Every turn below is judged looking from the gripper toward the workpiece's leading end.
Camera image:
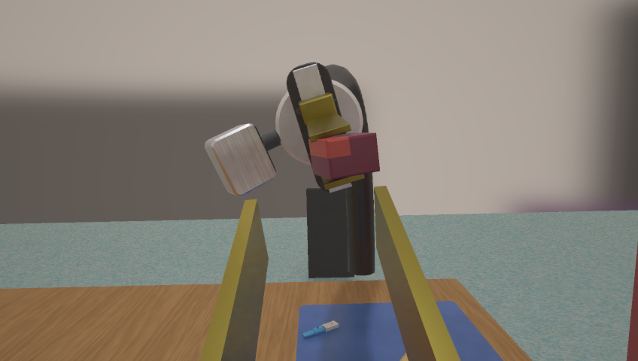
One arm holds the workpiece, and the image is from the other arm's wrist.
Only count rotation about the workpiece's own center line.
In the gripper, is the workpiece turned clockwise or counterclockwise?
Counterclockwise
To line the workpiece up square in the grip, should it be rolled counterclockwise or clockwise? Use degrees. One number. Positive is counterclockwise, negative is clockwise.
-10.5
